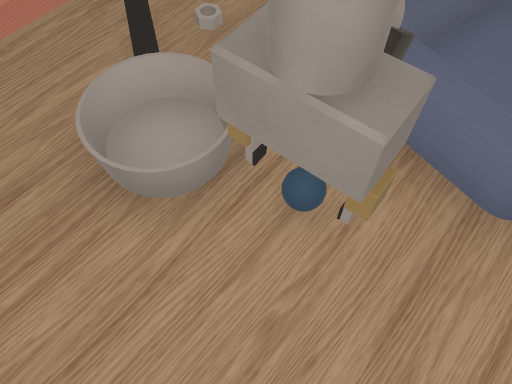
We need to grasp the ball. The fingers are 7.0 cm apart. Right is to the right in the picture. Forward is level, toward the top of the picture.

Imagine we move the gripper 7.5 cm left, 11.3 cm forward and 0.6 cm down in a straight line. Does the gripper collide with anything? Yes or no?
Yes
